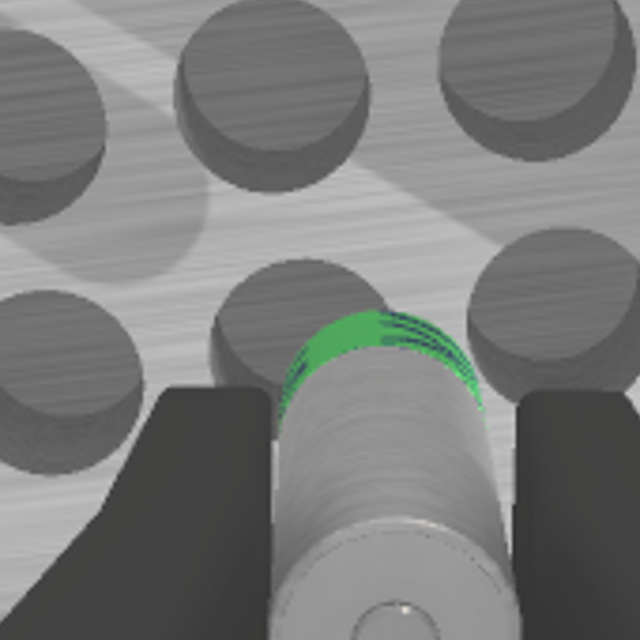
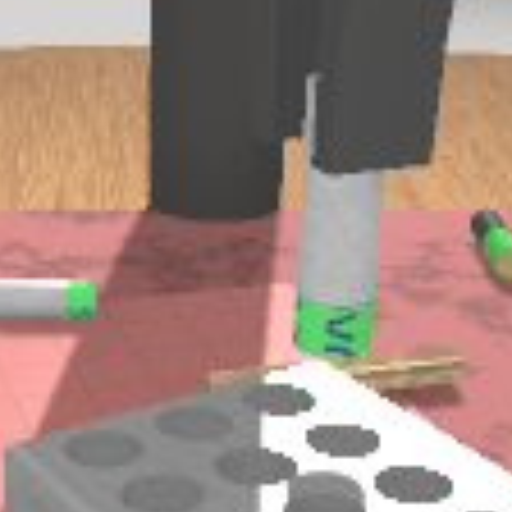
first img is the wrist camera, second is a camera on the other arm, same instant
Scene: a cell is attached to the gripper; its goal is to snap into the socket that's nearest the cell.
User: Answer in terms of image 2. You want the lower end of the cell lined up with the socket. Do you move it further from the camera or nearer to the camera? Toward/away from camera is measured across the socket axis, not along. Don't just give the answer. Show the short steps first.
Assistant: Image 2: tip at x=331, y=344, socket at x=343, y=439
Image 1: tip at x=380, y=407, socket at x=304, y=353
Let g be the gap along the axis, d the offset away from image 2's camera, and s the offset to the right in image 2
s ≈ -3.4 mm
In image 2 it looks 17.2 mm out along the axis: 0.89 g + 0.46 d = 17.2
In image 1 it looks 5.6 mm across the axis (right is positive): 0.85 d - 0.52 s = 5.6
Solving: g = 17.0 mm, d = 4.5 mm
=> nearer
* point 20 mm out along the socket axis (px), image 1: x=302, y=422
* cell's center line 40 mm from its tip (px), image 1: x=391, y=584
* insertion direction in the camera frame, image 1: [0.00, -0.33, 0.94]
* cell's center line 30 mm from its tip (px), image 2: x=342, y=188
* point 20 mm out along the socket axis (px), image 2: x=350, y=341
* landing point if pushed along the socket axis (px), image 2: x=326, y=427
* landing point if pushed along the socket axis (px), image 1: x=377, y=348

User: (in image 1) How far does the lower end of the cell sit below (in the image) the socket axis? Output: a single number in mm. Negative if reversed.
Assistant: -0.4

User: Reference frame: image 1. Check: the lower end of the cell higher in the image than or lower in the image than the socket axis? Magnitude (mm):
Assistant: higher, 0.4 mm
